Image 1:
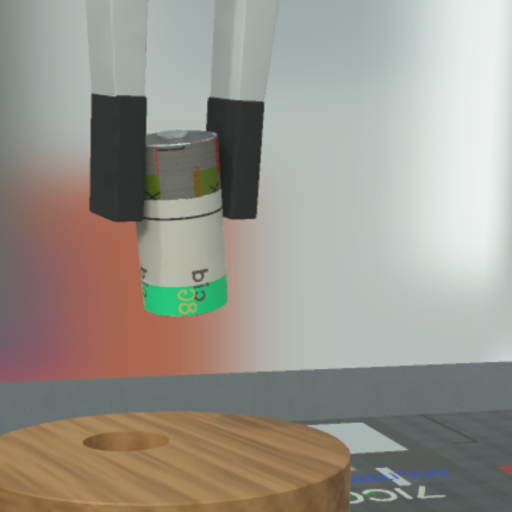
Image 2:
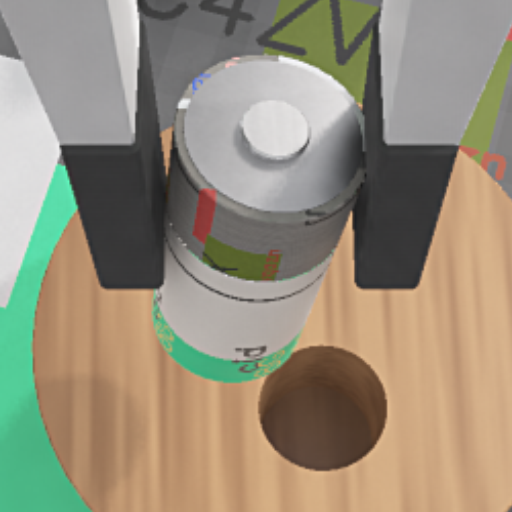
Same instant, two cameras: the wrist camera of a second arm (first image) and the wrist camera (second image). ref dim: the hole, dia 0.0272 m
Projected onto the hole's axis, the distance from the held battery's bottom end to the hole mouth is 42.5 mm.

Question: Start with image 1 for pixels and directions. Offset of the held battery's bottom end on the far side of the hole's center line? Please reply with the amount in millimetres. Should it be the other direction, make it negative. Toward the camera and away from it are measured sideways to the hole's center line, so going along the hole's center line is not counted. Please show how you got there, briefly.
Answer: Image 1: tip at (186, 303), hole at (126, 441)
Image 2: tip at (227, 315), hole at (322, 407)
Let g be the gap along the axis, d the offset away from image 1's camera, and s the offset to the right in image 1
s ≈ 19.4 mm
In image 1 it looks 41.8 mm out along the axis: 0.97 g + 0.23 d - 0.01 s = 41.8
In image 2 it looks 12.0 mm out along the axis: 0.25 g - 0.95 d + 0.2 s = 12.0
Solving: g = 42.7 mm, d = 2.7 mm
Answer: 2.7
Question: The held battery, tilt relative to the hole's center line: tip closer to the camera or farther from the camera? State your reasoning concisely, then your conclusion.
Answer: If it were straight, the held battery would be seen about 84° from end-on
It's seen about 73° from end-on
Its back end leans 84 - 73 = 11° closer to the camera, so its tip points farther from the camera
Answer: Farther
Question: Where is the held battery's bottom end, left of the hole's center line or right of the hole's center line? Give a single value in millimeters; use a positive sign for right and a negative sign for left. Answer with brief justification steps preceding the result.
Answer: Tip at (186, 303), hole at (126, 441)
Gap along the axis ≈ 42.5 mm
Pushed straight in, it lands at (187, 437)
Its miss has a component of 61.7 px right
Scale that way ≈ 3.18 px/mm
Offset = 61.7 / 3.18 = 19.4 mm
Answer: 19.4
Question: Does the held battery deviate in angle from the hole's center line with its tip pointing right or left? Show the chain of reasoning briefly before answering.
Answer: Tip at (186, 303)
50 mm back along its center line: (172, 137)
If it were straight, that would be at (184, 135)
The difference has a component of 12.6 px left
At about 3.42 px/mm, that's 12.6 / 3.42 = 3.7 mm
Its back end leans asin(3.7 / 50) = 4° that way, so its tip points right
Answer: Right
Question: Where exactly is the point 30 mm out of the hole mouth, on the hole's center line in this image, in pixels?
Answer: (123, 345)
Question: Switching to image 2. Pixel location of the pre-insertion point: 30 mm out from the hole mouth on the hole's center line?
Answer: (331, 368)
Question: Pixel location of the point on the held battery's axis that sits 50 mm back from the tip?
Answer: (274, 134)
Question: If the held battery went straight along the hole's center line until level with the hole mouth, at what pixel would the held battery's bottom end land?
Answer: (234, 380)
